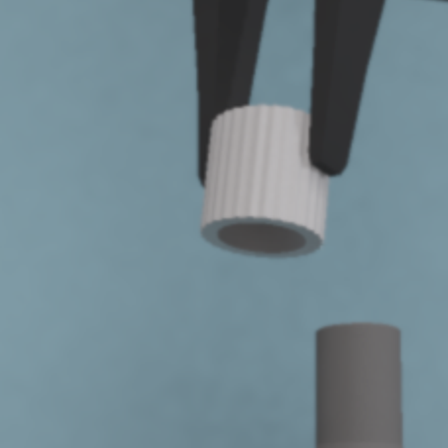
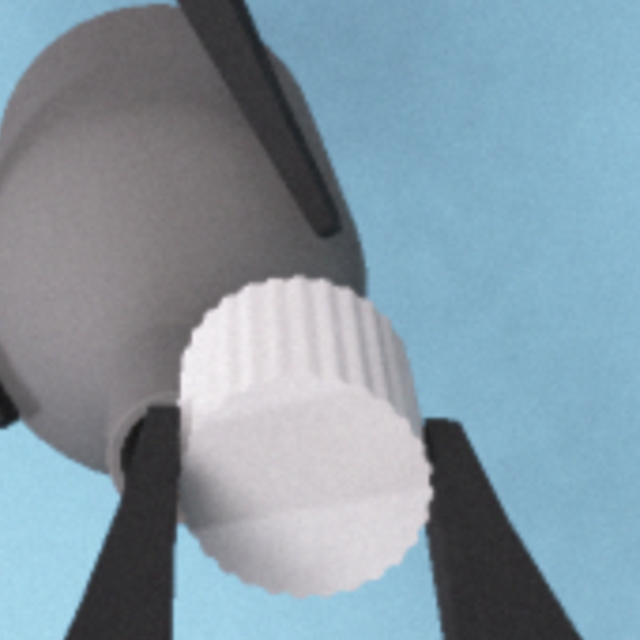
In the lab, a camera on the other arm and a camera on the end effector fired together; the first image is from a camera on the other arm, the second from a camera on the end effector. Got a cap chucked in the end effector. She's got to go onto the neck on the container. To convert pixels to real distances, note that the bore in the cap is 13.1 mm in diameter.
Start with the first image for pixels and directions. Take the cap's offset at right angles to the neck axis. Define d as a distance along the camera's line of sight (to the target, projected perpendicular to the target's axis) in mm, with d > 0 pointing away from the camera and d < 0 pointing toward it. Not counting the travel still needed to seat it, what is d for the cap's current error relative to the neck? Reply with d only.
-5.8

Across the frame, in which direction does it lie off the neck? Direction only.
left

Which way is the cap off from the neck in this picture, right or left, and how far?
Left, 13.9 mm

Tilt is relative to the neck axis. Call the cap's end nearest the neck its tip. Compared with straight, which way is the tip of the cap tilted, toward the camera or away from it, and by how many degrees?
Toward the camera, 3.1°

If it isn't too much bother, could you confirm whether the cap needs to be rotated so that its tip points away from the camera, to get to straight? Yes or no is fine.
Yes

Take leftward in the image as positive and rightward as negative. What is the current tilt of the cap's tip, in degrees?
5.3°

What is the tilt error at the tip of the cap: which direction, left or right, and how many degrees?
Left, 5.3°
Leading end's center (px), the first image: [261, 238]
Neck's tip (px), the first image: [357, 330]
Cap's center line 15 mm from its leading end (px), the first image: [271, 142]
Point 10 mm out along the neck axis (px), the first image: [356, 264]
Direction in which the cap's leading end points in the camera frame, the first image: [-0.10, 0.98, -0.19]
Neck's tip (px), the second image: [179, 459]
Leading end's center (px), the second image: [295, 380]
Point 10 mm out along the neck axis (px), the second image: [183, 510]
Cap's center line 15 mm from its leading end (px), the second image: [303, 477]
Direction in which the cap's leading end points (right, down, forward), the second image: [0.10, -0.32, 0.94]
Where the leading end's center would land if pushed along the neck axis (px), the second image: [282, 324]
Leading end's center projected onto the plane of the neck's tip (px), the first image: [261, 324]
